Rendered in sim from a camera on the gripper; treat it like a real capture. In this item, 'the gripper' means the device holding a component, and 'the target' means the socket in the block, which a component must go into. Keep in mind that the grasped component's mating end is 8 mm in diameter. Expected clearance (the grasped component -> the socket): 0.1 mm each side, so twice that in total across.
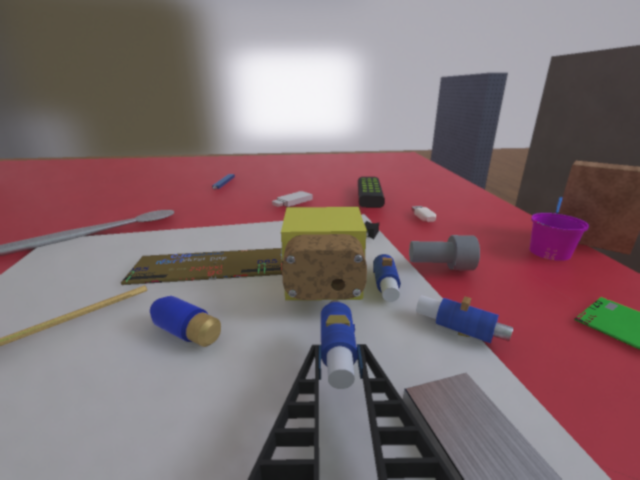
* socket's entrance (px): (338, 285)
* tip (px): (335, 305)
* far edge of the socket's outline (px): (338, 291)
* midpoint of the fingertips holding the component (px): (338, 349)
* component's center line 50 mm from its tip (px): (341, 378)
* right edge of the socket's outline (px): (345, 284)
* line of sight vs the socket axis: 32 deg
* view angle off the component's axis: 36 deg
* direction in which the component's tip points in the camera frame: [-0.01, -0.41, 0.91]
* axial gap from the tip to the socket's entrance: 15.8 mm
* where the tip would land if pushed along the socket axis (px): (333, 289)

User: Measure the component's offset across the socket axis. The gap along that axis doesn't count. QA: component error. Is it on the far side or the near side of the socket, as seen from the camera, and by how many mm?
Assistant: Far side, 2.9 mm

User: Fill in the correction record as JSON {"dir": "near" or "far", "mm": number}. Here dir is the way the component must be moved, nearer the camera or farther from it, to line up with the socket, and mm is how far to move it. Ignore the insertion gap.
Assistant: {"dir": "near", "mm": 2.9}

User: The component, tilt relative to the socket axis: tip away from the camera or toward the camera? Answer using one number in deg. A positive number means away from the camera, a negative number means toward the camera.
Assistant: 0
